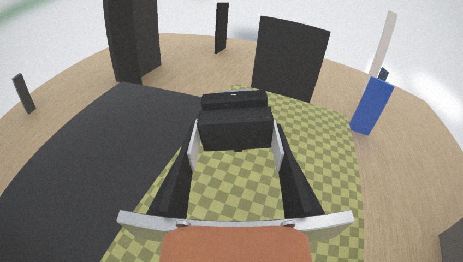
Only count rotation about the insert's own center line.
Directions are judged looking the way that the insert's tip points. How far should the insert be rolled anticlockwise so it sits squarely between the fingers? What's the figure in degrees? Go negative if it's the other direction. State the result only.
-4.4

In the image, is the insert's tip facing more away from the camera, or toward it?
Away
